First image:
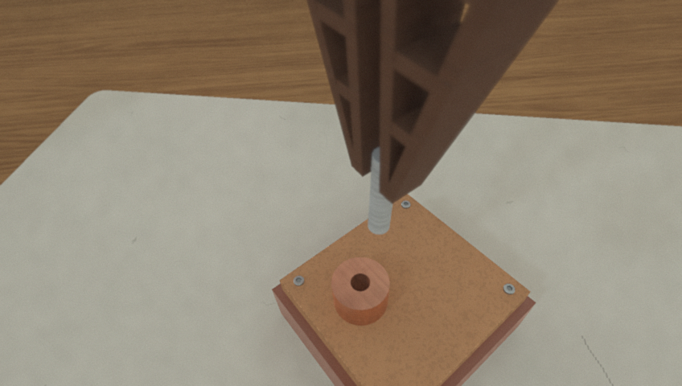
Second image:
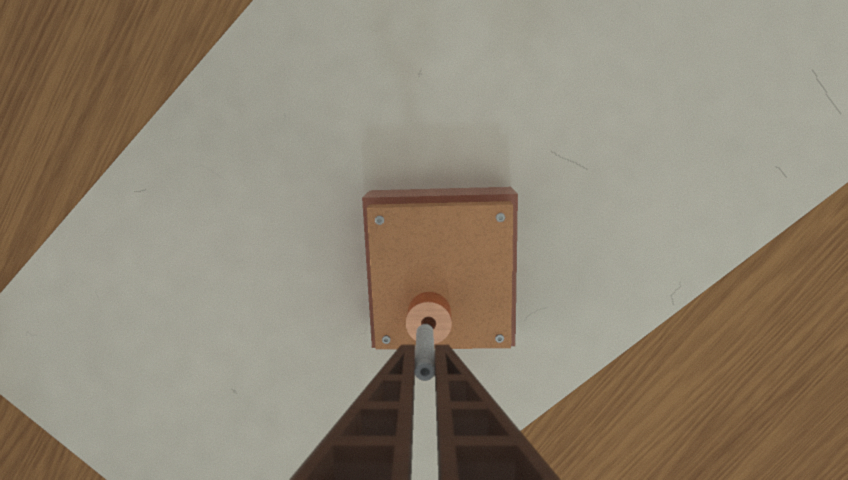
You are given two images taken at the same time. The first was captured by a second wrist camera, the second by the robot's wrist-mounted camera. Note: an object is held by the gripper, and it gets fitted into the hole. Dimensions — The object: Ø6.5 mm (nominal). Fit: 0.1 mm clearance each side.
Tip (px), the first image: [378, 225]
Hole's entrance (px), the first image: [360, 282]
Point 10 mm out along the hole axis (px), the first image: [360, 267]
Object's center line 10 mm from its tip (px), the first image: [380, 205]
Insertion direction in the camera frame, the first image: [0.05, 0.65, 0.76]
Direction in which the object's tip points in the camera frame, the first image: [0.02, 0.63, 0.78]
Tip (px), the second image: [424, 332]
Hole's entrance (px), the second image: [428, 323]
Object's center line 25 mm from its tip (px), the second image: [424, 364]
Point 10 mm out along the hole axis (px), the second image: [427, 333]
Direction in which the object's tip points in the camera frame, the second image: [0.00, -0.24, 0.97]
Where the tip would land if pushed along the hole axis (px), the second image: [427, 306]
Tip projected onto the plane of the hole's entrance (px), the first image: [376, 268]
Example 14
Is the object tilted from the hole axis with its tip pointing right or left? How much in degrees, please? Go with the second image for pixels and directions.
Left, 2 deg
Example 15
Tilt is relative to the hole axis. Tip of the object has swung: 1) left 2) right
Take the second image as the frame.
1
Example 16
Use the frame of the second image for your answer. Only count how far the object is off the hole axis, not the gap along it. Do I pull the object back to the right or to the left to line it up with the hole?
right
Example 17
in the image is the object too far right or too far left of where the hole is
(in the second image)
too far left
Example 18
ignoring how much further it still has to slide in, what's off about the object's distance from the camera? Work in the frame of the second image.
it's too close
